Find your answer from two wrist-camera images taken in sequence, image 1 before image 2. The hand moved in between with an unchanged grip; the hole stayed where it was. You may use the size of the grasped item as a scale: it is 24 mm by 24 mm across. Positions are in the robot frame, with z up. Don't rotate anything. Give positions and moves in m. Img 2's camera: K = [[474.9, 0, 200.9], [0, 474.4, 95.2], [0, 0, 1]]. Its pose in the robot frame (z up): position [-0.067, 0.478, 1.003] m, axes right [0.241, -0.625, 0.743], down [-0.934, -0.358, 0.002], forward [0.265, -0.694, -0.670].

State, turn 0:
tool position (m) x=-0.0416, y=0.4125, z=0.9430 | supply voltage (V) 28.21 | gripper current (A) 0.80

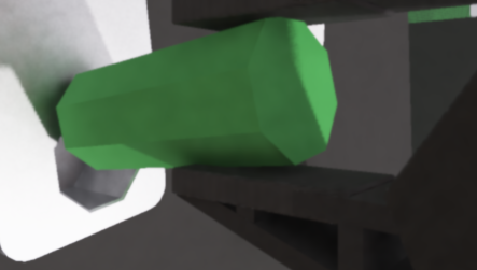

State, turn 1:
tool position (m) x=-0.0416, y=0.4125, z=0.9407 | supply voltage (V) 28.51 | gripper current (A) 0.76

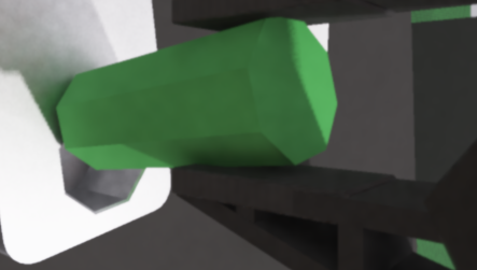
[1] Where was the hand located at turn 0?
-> x=-0.0416, y=0.4125, z=0.9430
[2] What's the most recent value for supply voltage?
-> 28.51 V
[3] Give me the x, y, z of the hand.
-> x=-0.0416, y=0.4125, z=0.9407
